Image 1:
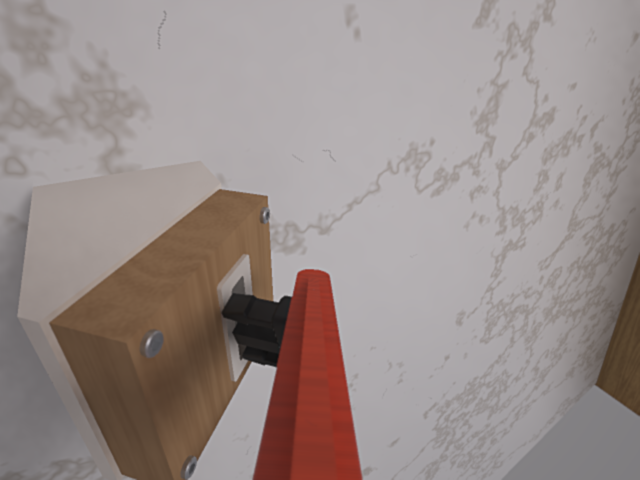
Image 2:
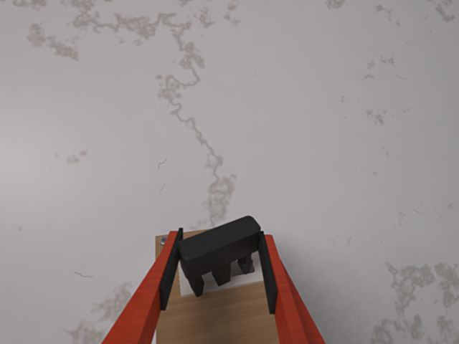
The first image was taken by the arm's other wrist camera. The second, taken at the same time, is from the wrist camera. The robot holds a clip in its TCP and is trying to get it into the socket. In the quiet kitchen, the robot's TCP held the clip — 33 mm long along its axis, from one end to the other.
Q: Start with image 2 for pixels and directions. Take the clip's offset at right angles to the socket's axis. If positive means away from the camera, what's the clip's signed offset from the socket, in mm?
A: -6 mm
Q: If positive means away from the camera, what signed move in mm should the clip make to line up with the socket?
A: +6 mm
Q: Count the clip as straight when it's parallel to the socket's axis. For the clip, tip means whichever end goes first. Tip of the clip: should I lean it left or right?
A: Left.
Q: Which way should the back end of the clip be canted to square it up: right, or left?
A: It should be canted right.
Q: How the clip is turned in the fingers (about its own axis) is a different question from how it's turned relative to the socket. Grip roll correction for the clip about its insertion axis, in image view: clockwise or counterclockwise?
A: clockwise
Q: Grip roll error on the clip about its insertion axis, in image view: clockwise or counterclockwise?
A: counterclockwise
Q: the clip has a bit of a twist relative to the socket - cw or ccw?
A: ccw
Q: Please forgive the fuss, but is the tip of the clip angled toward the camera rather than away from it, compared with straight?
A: No
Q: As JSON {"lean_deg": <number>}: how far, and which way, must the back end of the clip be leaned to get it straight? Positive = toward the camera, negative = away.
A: {"lean_deg": -3}
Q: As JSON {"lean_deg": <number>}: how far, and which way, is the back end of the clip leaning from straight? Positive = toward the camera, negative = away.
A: {"lean_deg": 3}
